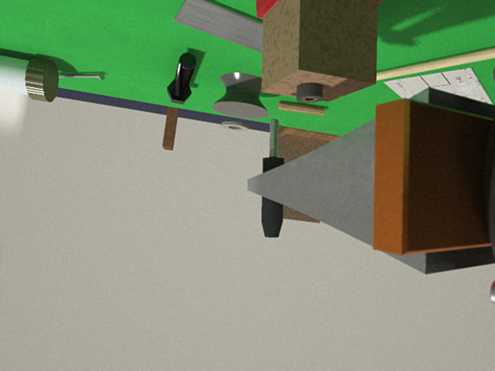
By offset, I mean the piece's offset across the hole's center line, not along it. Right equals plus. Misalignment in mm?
-15.4 mm

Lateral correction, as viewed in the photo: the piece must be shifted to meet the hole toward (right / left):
Right

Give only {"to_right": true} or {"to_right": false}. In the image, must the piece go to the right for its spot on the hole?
{"to_right": true}

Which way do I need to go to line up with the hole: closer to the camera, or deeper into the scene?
Closer to the camera.
